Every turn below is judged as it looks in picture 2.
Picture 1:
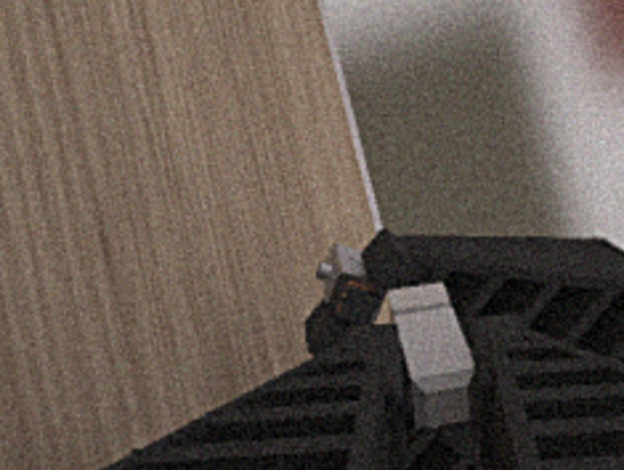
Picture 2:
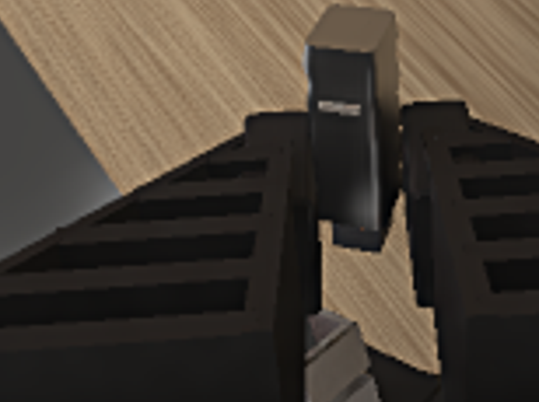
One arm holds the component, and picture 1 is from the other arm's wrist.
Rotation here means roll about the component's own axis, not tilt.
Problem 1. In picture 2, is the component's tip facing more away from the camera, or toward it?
Away
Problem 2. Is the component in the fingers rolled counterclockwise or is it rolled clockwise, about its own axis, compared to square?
Clockwise
